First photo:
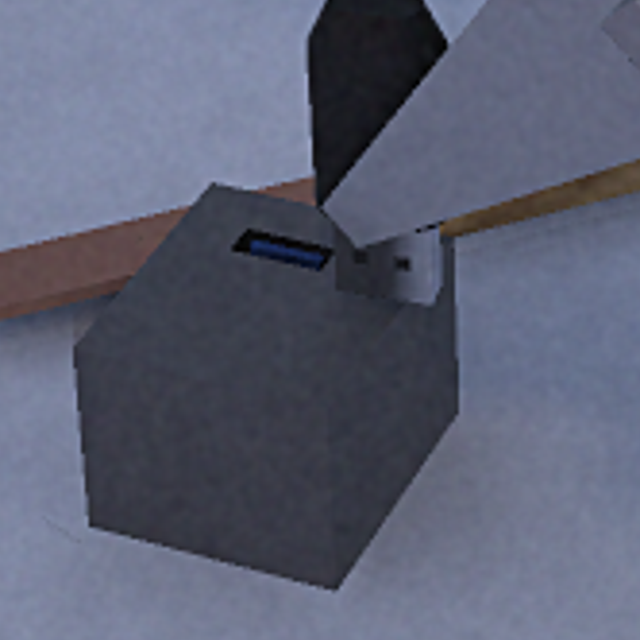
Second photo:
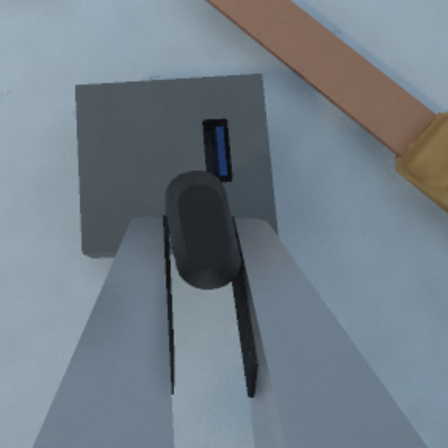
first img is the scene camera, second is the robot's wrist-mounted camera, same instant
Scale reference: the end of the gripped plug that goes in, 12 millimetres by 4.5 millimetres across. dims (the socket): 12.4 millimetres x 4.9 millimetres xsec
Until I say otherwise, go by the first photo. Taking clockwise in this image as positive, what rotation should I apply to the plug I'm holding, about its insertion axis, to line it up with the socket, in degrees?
+7°
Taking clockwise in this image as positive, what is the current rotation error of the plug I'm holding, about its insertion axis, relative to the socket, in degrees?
-7°
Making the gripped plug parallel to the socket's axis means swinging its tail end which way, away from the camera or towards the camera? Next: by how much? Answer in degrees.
Away, 2°
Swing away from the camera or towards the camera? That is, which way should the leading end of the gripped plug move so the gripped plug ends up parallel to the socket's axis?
Towards
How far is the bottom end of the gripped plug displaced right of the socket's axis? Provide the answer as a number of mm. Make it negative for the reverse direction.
12.5
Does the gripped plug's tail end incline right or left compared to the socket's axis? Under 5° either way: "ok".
ok
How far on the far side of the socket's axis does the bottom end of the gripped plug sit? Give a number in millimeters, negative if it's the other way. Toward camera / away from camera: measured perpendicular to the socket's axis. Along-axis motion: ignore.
-12.9
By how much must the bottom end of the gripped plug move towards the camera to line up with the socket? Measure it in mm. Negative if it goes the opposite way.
-12.9
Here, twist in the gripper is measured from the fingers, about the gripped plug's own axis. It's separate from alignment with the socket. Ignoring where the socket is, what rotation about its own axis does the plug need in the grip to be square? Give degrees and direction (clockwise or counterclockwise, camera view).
11° clockwise
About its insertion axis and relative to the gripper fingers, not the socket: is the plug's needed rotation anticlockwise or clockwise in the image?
clockwise
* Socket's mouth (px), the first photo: (283, 249)
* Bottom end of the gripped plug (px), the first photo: (389, 287)
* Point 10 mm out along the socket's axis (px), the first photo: (279, 181)
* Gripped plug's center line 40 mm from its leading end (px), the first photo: (375, 7)
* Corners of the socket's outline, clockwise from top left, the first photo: (246, 228), (337, 249), (320, 271), (229, 250)
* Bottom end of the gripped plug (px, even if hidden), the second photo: (194, 240)
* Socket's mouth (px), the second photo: (217, 150)
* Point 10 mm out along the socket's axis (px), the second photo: (222, 140)
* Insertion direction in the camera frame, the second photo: [0.09, 0.22, 0.97]
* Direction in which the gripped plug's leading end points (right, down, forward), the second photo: [0.13, 0.21, 0.97]
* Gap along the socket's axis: 2.7 mm
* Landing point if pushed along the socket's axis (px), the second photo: (193, 241)
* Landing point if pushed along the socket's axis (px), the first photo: (390, 306)
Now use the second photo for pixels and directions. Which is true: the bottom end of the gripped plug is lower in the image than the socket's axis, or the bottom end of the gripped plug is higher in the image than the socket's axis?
Lower
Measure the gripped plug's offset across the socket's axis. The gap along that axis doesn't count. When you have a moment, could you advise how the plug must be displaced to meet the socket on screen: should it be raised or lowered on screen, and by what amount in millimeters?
Raised, 17.2 mm
